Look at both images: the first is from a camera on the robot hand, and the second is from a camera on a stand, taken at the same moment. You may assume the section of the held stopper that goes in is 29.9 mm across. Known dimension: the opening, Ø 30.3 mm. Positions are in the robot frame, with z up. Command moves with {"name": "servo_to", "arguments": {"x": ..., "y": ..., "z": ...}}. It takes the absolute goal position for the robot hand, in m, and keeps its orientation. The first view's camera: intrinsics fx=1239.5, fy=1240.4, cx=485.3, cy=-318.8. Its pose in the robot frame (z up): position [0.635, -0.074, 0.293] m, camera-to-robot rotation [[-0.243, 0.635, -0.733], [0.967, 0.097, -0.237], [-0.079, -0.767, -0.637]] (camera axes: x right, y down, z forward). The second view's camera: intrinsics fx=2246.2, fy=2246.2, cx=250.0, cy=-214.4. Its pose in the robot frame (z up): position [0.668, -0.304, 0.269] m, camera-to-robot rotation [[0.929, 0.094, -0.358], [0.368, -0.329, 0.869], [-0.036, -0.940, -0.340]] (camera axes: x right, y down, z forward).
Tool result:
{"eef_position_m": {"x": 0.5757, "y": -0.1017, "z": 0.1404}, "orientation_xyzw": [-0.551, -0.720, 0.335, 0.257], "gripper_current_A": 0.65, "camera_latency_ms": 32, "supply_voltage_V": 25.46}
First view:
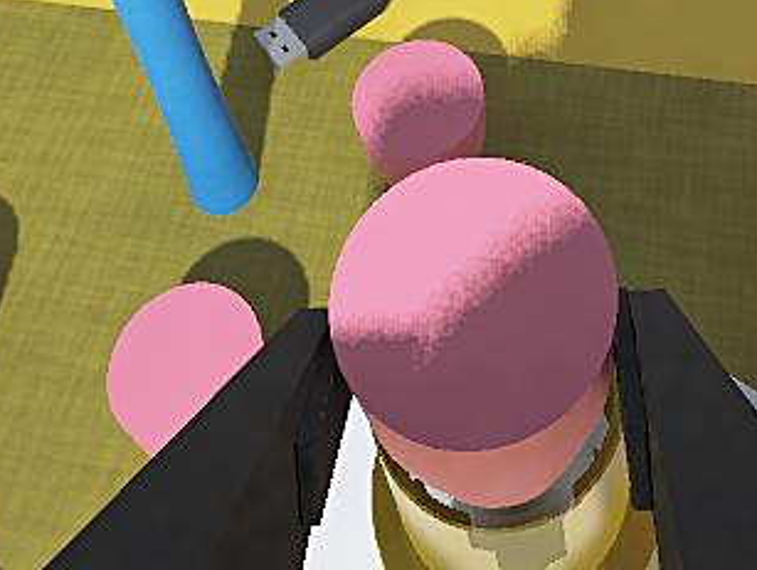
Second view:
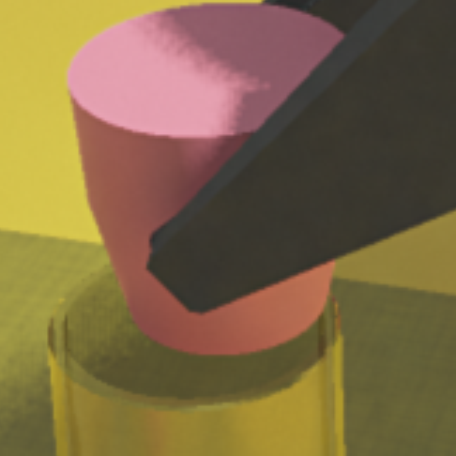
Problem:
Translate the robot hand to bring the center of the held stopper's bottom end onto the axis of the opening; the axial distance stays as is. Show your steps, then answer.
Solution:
Now at {"x": 0.5757, "y": -0.1017, "z": 0.1404}
Move by {"x": -0.0039, "y": -0.0010, "z": 0.0000}
x: 0.5757 - 0.0039 = 0.5718
y: -0.1017 - 0.0010 = -0.1027
z: 0.1404 + 0.0000 = 0.1404
=> {"name": "servo_to", "arguments": {"x": 0.5718, "y": -0.1027, "z": 0.1404}}

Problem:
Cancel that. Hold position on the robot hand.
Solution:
{"name": "servo_to", "arguments": {"x": 0.5757, "y": -0.1017, "z": 0.1404}}

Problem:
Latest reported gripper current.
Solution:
0.65 A
